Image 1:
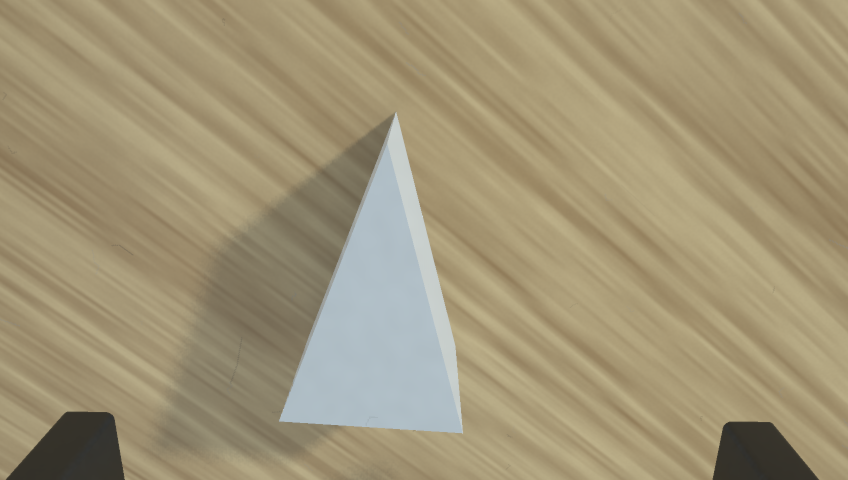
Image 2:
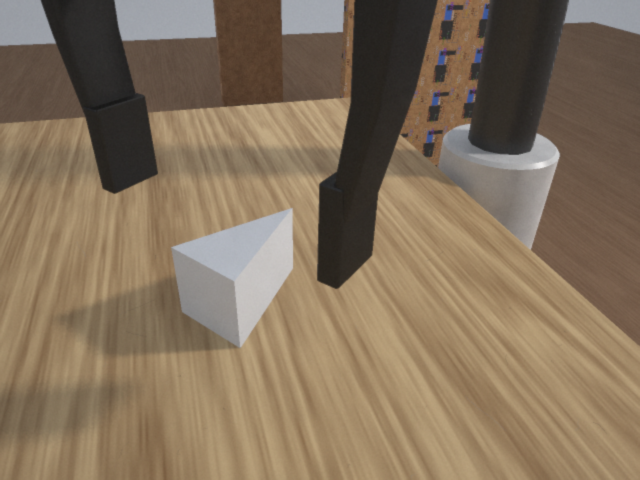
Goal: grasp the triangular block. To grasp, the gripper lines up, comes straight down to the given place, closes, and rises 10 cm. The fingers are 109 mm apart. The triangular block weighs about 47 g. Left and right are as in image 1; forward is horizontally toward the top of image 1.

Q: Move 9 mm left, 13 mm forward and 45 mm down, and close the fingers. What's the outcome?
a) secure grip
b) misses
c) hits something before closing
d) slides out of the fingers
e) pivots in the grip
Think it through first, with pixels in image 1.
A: Open fingertips: [157, 305] and [605, 312]
Their height above the table: 19 mm
Way in: clear.
The fingers overlap it by 21 mm from their tips.
Width at the pads: 35 mm
Once gripped, the pads press on it about 20° from head-on.
Weight: about 47 g
Center of mass: [381, 302], 2 mm horizontally from the middle of where it's gripped
The pads can hold that.
Answer: a
